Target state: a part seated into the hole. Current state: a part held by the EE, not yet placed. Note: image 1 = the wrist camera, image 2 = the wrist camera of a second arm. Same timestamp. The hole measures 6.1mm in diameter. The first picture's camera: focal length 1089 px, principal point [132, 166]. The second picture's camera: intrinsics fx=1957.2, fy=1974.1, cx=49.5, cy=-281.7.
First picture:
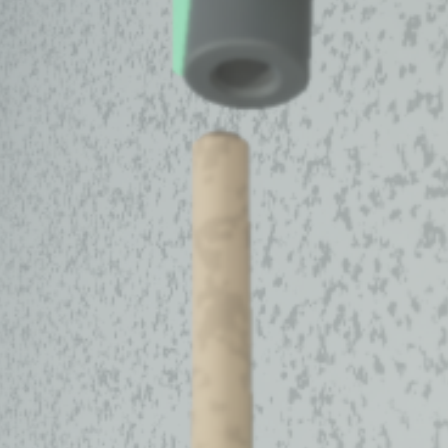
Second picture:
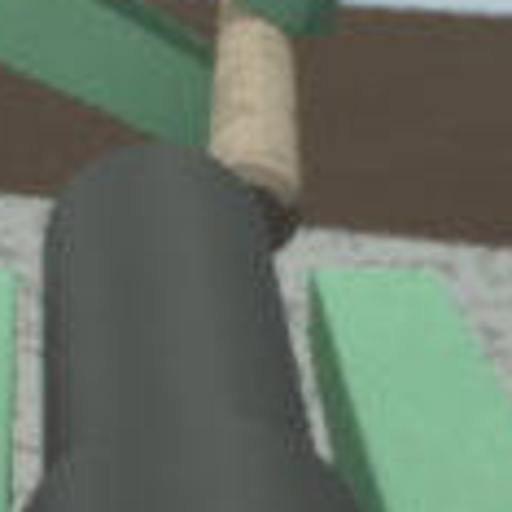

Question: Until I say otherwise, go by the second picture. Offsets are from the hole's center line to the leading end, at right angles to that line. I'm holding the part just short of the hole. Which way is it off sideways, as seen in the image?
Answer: Right.

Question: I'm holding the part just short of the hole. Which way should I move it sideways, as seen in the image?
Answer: Left.

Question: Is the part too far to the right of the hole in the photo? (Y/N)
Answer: Y

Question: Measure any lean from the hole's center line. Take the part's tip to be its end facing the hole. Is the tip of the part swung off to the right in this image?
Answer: No.

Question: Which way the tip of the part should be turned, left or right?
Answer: It should be turned to the right.

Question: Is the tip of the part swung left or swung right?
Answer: It's swung left.

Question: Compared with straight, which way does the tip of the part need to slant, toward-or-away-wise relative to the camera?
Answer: Away from the camera

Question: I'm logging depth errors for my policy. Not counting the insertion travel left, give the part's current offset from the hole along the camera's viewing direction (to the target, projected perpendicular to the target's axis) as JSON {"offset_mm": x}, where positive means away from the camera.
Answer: {"offset_mm": 1}

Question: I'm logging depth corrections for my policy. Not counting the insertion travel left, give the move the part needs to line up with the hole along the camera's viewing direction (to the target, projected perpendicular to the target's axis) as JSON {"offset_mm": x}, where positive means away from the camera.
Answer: {"offset_mm": -1}
